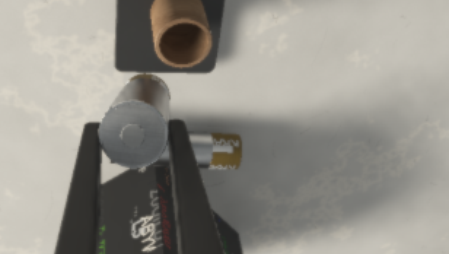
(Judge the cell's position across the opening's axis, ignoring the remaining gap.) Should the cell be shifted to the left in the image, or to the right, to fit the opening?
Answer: It should be shifted to the right.
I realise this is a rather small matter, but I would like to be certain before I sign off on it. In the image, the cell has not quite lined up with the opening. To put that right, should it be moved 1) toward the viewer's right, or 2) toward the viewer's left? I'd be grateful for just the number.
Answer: 1
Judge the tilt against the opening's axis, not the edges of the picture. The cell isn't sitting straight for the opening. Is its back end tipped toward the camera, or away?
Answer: Toward
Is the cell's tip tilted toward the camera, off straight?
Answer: No.
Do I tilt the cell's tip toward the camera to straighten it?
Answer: Yes.
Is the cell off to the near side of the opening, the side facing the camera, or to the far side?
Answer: far
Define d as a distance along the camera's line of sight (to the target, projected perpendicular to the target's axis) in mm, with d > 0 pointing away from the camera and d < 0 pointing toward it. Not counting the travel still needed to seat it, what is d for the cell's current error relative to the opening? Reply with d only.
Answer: 8.3
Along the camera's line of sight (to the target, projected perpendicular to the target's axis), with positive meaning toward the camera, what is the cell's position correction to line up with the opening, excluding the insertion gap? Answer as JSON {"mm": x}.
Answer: {"mm": 8.3}
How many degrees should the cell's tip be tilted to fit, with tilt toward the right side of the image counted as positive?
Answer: -2°
